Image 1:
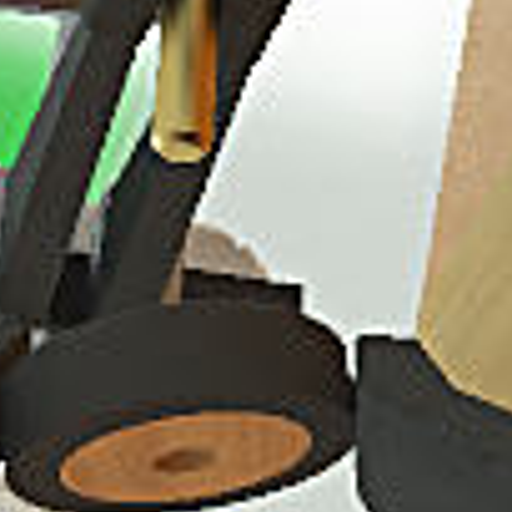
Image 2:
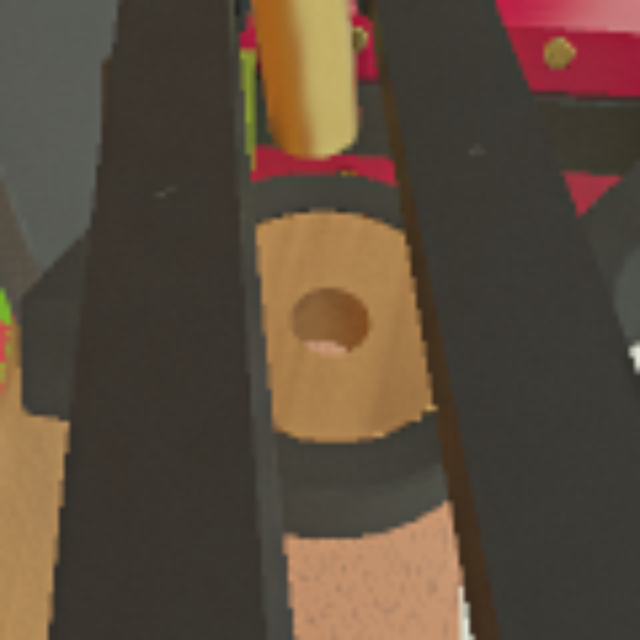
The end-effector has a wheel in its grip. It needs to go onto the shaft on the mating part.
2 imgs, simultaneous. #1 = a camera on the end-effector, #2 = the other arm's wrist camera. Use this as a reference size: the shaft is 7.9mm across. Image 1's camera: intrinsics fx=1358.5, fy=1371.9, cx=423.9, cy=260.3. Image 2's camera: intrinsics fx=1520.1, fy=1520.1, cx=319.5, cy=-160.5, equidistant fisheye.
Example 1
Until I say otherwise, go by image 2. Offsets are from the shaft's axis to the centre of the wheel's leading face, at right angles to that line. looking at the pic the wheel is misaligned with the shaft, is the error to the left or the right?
to the left
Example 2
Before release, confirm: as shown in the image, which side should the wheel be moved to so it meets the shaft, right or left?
Right
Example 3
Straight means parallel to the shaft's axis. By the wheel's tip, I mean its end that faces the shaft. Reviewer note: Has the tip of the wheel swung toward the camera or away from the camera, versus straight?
The tip has swung 7° toward the camera.
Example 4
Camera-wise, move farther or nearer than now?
Nearer
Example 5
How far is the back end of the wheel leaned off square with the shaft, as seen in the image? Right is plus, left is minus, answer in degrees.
-9°
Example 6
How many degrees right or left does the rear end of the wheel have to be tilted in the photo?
9° right.
